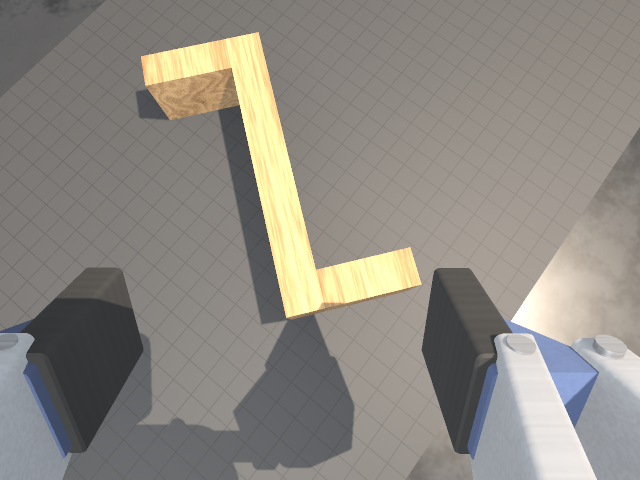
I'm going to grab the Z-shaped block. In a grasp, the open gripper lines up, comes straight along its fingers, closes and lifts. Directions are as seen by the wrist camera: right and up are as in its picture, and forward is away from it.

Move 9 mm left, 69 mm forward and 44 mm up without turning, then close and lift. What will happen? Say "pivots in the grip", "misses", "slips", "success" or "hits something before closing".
success
